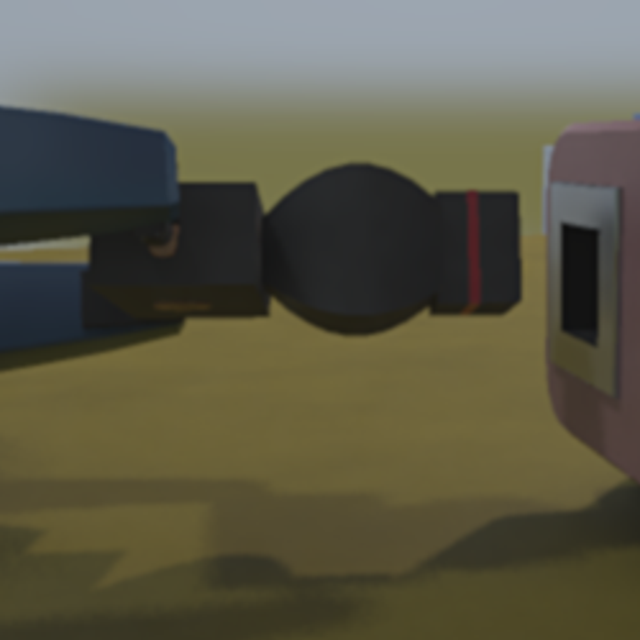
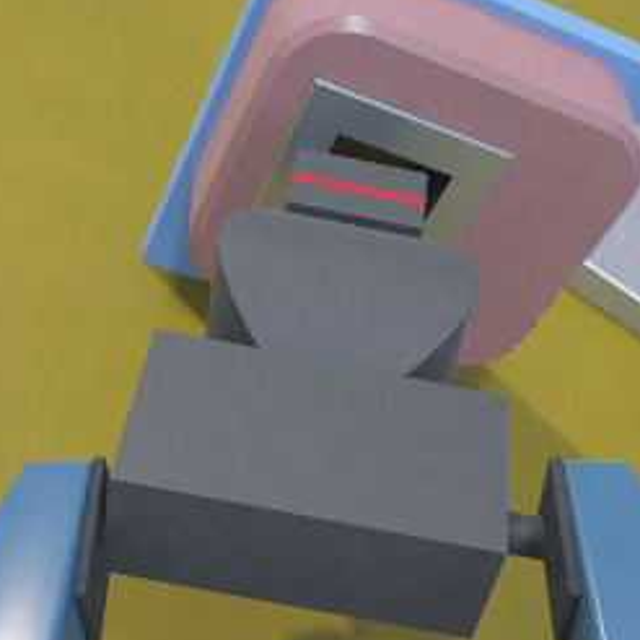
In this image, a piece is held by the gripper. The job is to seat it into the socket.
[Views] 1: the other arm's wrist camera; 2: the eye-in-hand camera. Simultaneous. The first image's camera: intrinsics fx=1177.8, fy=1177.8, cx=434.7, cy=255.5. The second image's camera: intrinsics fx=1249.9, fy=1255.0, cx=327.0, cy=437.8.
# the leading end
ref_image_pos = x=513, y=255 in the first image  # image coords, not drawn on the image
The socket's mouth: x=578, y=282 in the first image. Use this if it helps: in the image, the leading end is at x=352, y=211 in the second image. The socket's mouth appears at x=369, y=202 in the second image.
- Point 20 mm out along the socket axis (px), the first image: x=458, y=285
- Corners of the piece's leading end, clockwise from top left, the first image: x=519, y=193, x=522, y=299, x=507, y=313, x=504, y=215
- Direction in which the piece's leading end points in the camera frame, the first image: [1.00, 0.00, 0.09]
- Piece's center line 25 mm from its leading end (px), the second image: x=334, y=326
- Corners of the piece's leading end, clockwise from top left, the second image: x=302, y=148, x=423, y=173, x=398, y=270, x=284, y=248
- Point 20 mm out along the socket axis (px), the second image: x=374, y=292
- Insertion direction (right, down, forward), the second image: [-0.01, -0.75, 0.67]
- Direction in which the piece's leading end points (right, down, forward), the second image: [0.10, -0.70, 0.71]
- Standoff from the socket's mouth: 10 mm
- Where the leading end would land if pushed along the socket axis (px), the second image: x=350, y=170
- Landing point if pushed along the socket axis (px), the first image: x=569, y=254
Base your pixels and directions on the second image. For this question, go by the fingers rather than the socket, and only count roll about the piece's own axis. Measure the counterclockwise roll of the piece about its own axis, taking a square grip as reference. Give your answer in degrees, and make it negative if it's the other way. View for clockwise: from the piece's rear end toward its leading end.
-9.4
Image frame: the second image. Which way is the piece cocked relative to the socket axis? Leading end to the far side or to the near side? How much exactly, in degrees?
3.8 degrees to the far side
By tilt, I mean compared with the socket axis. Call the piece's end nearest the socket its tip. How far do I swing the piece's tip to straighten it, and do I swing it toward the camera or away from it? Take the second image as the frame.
3.8°, toward the camera
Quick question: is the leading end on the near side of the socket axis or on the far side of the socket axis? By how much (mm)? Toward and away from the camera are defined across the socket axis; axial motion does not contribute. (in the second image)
6 mm to the near side
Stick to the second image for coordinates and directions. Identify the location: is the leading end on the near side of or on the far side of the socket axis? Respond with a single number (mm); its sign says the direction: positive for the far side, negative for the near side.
-6
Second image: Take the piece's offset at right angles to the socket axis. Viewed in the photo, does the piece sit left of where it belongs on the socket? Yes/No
Yes
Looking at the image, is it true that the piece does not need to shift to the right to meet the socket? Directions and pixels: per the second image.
No
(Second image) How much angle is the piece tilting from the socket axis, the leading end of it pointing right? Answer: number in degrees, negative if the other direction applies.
6.5
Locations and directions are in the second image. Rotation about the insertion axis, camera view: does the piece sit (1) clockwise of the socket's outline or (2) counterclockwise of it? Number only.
2
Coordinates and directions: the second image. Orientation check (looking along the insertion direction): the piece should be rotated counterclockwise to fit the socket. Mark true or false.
False
